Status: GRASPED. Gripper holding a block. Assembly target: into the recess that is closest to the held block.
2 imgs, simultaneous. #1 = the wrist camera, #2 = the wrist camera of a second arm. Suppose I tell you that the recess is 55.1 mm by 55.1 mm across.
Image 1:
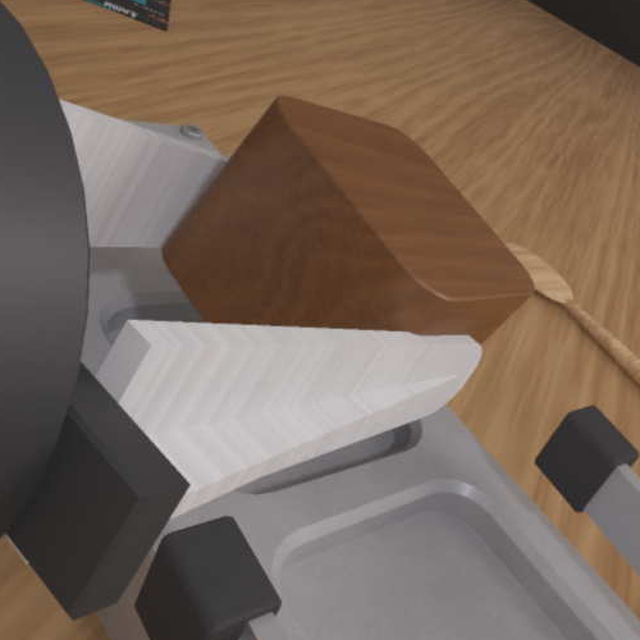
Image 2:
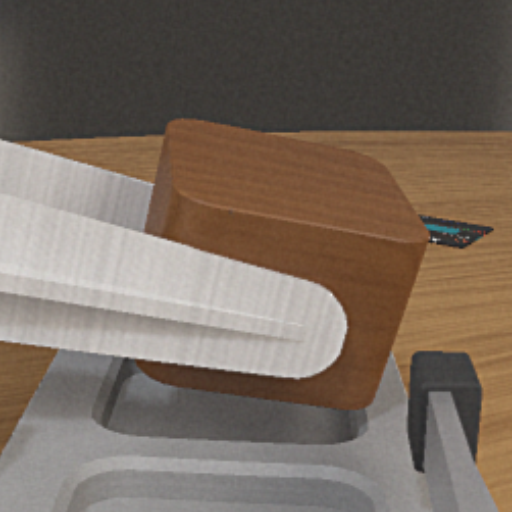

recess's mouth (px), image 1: [271, 372]
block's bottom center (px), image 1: [302, 329]
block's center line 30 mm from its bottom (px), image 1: [389, 232]
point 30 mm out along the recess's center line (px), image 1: [322, 263]
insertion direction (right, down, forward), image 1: [-0.46, 0.78, 0.42]
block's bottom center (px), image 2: [247, 335]
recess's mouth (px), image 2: [232, 385]
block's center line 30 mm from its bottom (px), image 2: [280, 214]
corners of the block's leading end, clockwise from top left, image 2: [133, 266], [336, 300], [381, 416], [134, 382]
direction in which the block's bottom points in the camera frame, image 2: [-0.25, 0.86, 0.45]
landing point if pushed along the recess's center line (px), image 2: [245, 386]
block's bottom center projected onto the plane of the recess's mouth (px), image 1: [282, 370]
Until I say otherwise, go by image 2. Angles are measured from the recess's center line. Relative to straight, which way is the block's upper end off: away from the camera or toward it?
Its upper end is off toward the camera.
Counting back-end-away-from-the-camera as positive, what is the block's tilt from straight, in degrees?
-9.2 degrees
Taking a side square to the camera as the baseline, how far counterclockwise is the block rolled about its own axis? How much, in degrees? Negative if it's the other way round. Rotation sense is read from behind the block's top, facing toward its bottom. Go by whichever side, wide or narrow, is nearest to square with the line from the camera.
13.4
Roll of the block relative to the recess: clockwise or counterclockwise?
counterclockwise
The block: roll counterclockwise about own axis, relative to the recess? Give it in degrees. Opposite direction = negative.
8.5
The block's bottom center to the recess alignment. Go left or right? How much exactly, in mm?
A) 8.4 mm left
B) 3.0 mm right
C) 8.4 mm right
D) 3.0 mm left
D
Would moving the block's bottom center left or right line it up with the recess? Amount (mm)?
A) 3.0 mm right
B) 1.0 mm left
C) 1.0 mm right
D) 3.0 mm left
D
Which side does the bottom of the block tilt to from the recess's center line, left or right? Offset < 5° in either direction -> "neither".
left
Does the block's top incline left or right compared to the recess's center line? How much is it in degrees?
right, 10.8°
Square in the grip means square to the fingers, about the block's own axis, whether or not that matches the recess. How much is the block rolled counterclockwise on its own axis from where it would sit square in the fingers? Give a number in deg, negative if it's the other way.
1.0
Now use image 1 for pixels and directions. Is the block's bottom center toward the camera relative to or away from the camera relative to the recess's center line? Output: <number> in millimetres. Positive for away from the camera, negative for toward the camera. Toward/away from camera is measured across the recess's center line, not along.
2.2
